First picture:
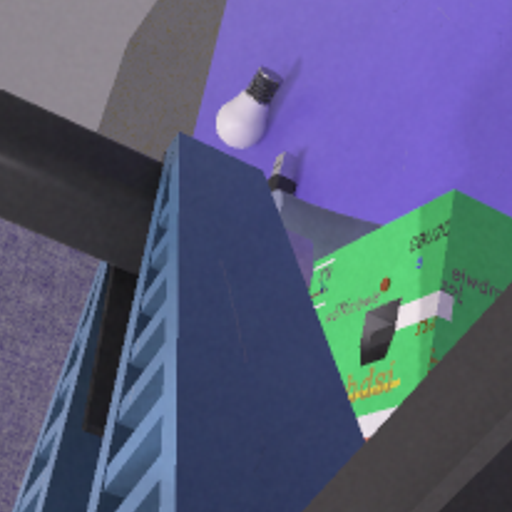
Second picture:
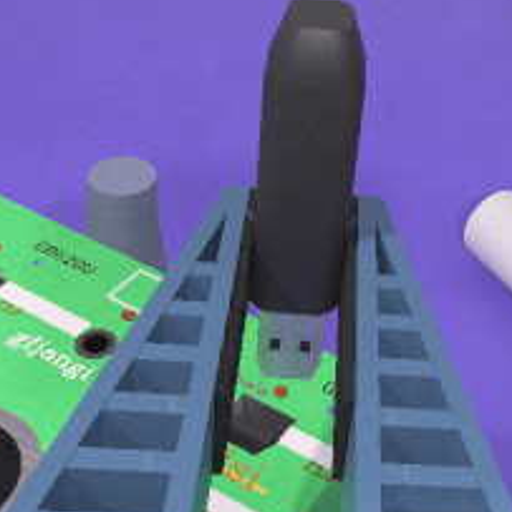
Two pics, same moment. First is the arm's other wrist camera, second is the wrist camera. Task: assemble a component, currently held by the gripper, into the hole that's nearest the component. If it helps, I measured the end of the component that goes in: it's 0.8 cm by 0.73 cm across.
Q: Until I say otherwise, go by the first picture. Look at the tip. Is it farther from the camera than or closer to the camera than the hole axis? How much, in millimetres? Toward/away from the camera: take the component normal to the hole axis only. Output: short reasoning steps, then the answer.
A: The first picture: tip at x=297, y=283, hole at x=378, y=333
The second picture: tip at x=288, y=358, hole at x=252, y=425
Let g be the gap along the axis, d the offset away from the first picture's camera, and s the offset downward in the first picture
s ≈ -1.7 mm
In the first picture it looks 11.2 mm out along the axis: 0.89 g + 0.46 d = 11.2
In the second picture it looks 3.8 mm across the axis (right is positive): -0.58 d - 0.82 s = 3.8
Solving: g = 14.7 mm, d = -4.1 mm
Answer: 4.1 mm closer
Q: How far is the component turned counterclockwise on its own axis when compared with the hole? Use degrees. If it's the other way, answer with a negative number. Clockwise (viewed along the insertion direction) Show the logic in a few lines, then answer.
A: Across its tip, its midline runs from x=281, y=304 to x=315, y=261
Matched to the hole, that would run from x=282, y=290 to x=313, y=274
So it's rolled about 29° counterclockwise
Answer: 29
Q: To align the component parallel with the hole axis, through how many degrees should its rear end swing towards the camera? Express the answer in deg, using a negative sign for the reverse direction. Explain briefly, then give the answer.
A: If it were straight, the component would be seen about 68° from end-on
It's seen about 68° from end-on
Its rear end leans 68 - 68 = 0°
Answer: 0
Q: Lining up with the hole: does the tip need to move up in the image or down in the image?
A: Down
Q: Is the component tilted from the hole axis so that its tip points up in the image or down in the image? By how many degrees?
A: 0°
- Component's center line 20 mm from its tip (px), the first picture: x=152, y=219
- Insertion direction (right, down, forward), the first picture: [0.85, 0.44, 0.29]
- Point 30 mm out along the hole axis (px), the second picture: x=266, y=248
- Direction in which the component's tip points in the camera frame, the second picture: [-0.13, 0.87, 0.47]
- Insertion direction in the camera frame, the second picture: [-0.13, 0.87, 0.47]
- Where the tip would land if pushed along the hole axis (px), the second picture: x=280, y=440
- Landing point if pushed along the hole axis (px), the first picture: x=396, y=326
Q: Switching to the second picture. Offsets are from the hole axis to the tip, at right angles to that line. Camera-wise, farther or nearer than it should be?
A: Nearer
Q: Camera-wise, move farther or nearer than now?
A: Farther
